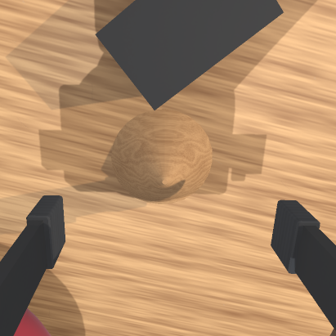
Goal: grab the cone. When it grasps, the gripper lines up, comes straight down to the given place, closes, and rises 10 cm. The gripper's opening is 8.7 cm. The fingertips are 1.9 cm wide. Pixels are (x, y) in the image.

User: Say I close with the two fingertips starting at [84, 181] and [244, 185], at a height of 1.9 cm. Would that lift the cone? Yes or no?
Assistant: No
